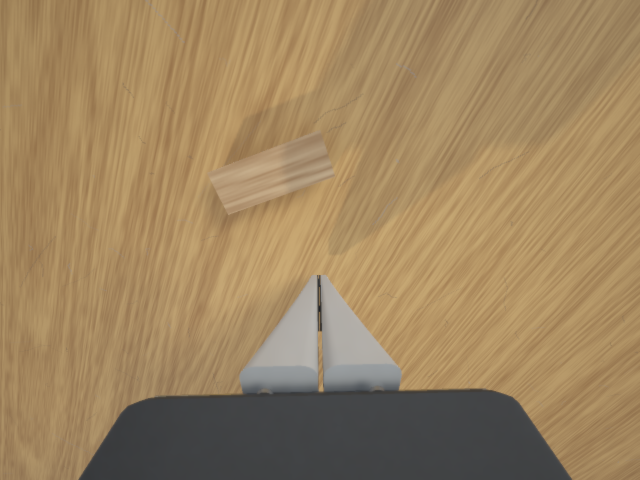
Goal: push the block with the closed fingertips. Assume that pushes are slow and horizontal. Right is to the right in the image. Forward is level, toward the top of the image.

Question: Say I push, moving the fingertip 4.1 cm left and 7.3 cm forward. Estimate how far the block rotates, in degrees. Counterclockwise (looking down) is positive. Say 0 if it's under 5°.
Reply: -55

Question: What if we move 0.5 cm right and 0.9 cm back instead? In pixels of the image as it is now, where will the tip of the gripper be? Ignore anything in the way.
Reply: (326, 294)

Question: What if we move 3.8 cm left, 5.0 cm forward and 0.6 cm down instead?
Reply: (247, 194)
